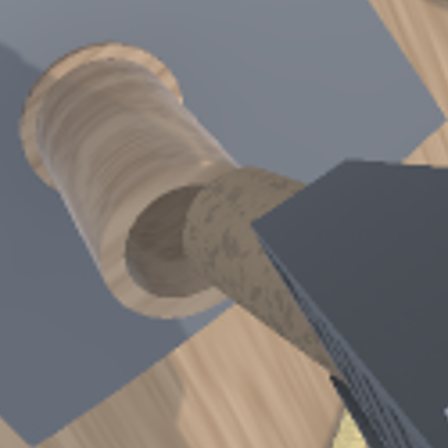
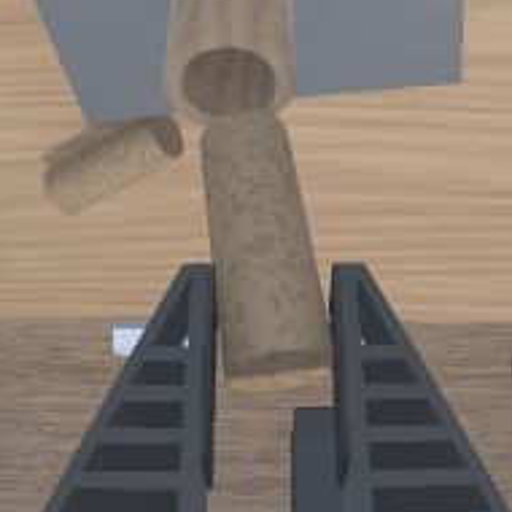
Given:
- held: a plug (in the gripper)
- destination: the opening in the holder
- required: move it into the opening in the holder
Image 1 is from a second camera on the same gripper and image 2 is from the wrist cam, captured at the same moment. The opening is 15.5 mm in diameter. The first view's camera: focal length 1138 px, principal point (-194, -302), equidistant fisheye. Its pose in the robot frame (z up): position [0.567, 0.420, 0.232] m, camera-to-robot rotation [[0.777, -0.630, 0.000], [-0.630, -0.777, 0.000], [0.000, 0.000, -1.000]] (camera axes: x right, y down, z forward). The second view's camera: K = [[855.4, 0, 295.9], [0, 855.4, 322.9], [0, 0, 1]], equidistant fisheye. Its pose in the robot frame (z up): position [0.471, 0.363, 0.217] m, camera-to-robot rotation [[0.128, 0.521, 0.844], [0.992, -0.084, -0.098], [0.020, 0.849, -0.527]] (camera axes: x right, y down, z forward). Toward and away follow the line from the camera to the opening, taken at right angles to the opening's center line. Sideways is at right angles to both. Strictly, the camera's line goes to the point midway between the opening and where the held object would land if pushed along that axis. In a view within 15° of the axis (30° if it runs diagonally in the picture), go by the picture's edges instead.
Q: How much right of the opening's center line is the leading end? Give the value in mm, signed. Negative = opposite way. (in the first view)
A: 5.9
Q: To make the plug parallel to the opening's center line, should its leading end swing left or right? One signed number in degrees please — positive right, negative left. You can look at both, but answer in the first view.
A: 10
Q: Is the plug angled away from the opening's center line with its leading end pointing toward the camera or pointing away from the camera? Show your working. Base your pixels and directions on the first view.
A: Leading end at (240, 227)
10 mm back along its center line: (279, 248)
If it were straight, that would be at (272, 266)
The difference has a component of 8.9 px toward the camera
At about 7.24 px/mm, that's 8.9 / 7.24 = 1.2 mm
Its tail end leans asin(1.2 / 10) = 7° that way, so its leading end points away from the camera
Answer: Away
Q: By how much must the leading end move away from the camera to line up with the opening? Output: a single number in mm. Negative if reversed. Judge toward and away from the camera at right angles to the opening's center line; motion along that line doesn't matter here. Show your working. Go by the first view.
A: The first view: leading end at (240, 227), opening at (187, 242)
The second view: leading end at (243, 138), opening at (228, 84)
Let g be the gap along the axis, d the offset away from the first view's camera, and s the offset to the right in the first view
s ≈ 5.9 mm
In the first view it looks 2.2 mm out along the axis: 0.55 g + 0.83 d - 0.03 s = 2.2
In the second view it looks 2.8 mm across the axis (right is positive): -0.98 d + 0.19 s = 2.8
Solving: g = 6.9 mm, d = -1.7 mm
Answer: 1.7
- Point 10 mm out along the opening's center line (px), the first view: (214, 281)
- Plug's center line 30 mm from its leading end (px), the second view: (270, 308)
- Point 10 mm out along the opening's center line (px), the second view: (226, 127)
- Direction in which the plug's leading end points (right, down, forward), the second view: [-0.16, -0.91, 0.38]
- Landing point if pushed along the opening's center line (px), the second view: (244, 109)
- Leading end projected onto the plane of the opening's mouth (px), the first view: (220, 202)
